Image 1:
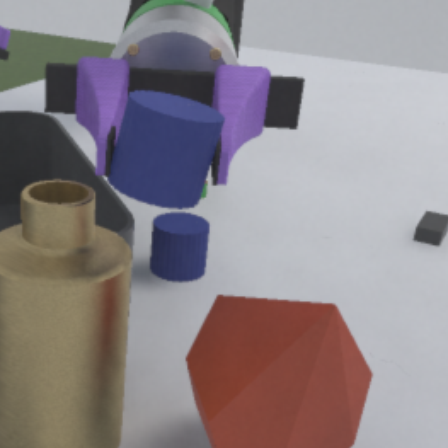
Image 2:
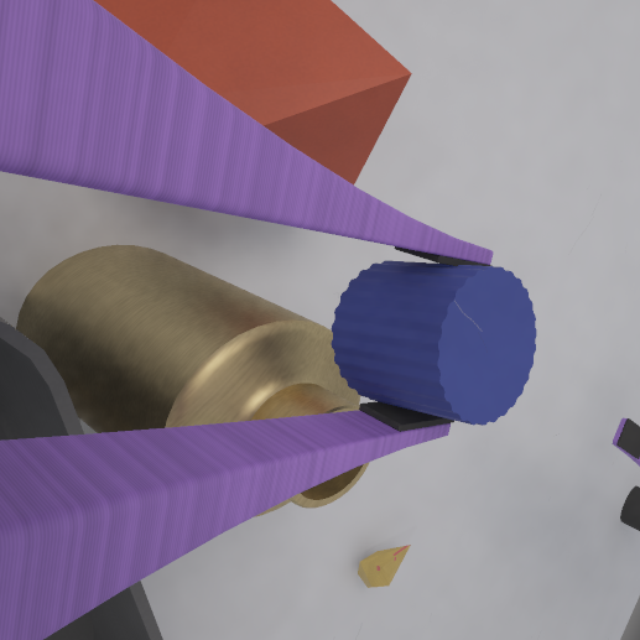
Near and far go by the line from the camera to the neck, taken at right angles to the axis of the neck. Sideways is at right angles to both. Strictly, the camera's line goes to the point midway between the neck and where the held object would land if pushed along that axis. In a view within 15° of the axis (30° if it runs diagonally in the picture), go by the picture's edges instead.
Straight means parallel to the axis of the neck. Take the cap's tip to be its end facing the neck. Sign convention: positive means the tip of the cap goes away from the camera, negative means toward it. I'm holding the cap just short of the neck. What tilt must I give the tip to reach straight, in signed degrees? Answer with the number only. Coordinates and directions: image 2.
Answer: -6.9
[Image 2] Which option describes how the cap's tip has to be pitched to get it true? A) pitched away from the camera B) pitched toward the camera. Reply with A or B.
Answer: B
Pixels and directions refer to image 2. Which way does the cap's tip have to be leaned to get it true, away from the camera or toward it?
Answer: Toward
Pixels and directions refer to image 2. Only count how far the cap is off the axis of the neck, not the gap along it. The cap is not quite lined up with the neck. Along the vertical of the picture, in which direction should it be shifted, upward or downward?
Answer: Downward
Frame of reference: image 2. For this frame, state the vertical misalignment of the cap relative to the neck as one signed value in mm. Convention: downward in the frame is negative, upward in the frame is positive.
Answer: +30 mm
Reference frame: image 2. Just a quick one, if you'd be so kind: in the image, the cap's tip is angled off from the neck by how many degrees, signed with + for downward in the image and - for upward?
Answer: +9.3°
